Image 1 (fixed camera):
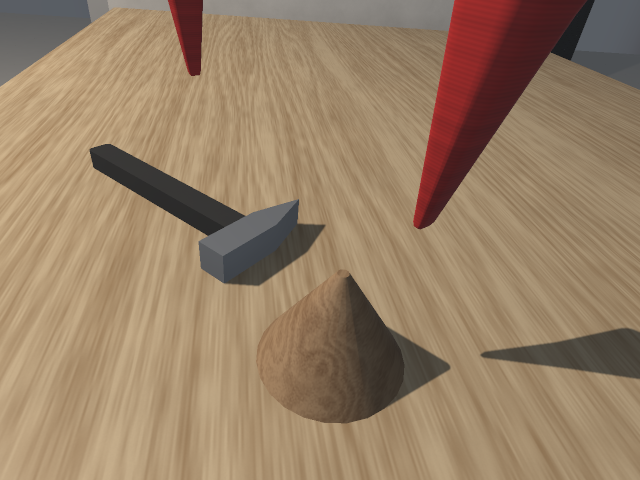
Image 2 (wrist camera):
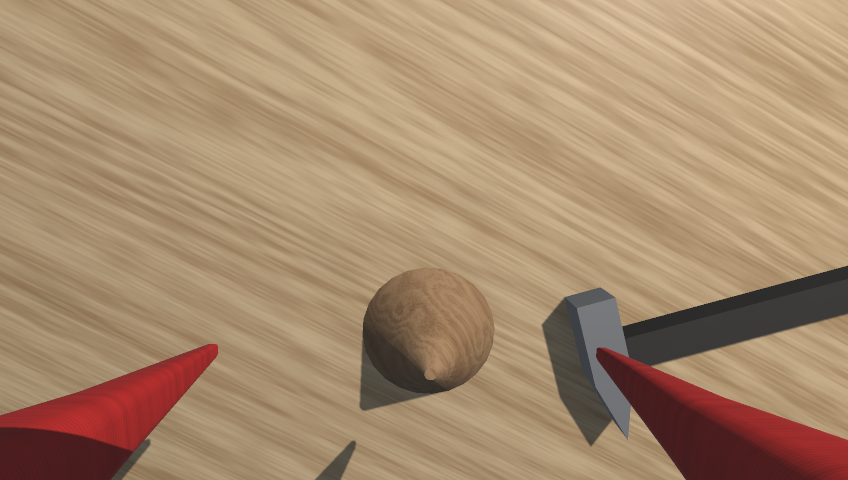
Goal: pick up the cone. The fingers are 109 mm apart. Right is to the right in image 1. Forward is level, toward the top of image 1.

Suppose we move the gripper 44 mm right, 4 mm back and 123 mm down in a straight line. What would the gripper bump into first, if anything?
The cone
